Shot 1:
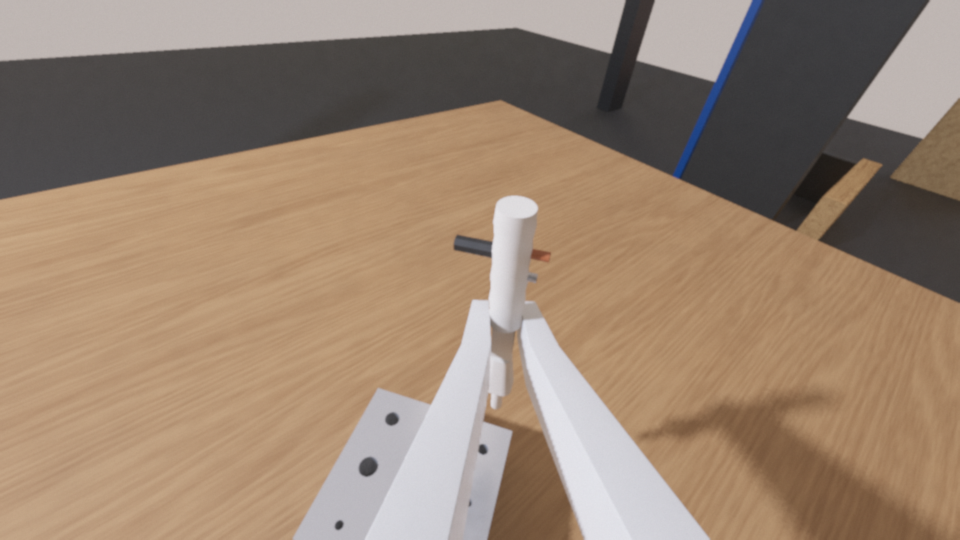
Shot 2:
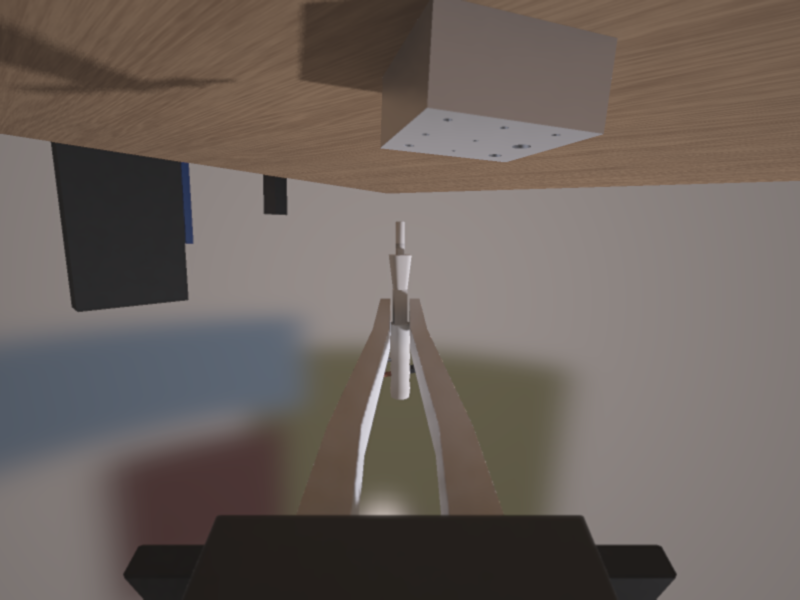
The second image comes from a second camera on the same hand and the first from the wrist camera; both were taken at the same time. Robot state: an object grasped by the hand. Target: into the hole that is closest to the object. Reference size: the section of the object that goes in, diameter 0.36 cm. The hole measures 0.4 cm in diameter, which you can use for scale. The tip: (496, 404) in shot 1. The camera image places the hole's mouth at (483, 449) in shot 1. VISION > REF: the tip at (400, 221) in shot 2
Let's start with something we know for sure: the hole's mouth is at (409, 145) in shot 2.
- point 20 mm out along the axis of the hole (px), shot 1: (487, 424)
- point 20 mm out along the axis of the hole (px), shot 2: (406, 198)
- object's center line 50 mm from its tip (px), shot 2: (400, 339)
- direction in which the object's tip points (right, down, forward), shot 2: [0.00, -0.98, -0.19]
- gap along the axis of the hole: 28.9 mm
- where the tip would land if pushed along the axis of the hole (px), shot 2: (403, 146)
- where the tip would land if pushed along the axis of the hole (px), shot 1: (488, 442)

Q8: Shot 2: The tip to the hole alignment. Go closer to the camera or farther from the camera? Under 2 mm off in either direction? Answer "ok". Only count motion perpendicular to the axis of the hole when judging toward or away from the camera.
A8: closer

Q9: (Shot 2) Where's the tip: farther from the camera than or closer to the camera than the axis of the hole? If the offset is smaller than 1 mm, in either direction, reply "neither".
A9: farther

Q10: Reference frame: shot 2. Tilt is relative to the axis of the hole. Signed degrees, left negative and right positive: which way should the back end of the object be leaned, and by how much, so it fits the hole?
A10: -3°

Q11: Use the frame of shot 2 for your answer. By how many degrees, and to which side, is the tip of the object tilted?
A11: 3° to the left

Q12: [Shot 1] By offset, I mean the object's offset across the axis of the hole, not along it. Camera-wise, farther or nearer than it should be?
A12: Farther
